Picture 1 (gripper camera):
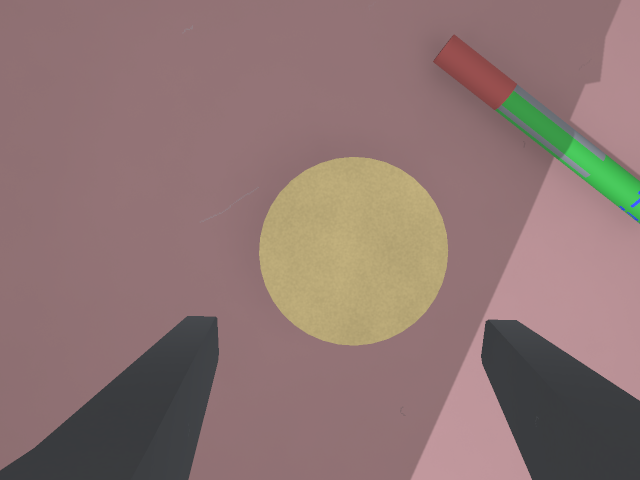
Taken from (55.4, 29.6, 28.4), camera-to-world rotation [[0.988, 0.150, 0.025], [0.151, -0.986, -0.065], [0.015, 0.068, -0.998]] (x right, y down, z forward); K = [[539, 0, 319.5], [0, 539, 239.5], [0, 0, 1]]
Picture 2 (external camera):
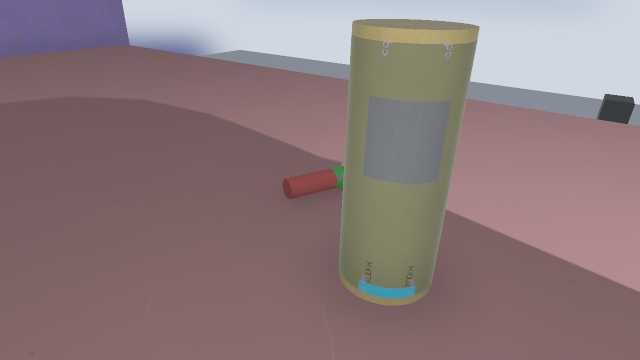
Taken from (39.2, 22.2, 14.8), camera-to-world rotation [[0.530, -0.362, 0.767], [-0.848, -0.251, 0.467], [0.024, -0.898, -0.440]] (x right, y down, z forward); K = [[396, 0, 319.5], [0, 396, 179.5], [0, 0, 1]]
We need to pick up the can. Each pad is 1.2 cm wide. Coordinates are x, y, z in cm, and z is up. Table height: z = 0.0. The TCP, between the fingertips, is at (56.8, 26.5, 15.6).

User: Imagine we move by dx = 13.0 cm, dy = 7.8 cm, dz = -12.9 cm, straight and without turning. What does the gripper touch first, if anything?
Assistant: The can

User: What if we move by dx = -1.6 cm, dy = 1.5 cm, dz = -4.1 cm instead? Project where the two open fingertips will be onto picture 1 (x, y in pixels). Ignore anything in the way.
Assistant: (198, 248) and (401, 251)

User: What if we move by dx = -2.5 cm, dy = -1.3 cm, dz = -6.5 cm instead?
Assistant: (175, 315) and (352, 318)

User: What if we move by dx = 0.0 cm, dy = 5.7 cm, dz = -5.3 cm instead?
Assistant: (269, 129) and (462, 132)

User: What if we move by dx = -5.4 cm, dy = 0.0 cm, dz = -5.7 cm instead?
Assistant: (91, 270) and (277, 273)

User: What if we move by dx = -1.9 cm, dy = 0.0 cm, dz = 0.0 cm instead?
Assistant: (141, 324) and (407, 327)

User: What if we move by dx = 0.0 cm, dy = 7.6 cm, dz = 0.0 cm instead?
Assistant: (264, 14) and (539, 19)

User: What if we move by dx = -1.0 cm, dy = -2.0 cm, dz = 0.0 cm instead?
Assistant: (165, 412) and (429, 414)
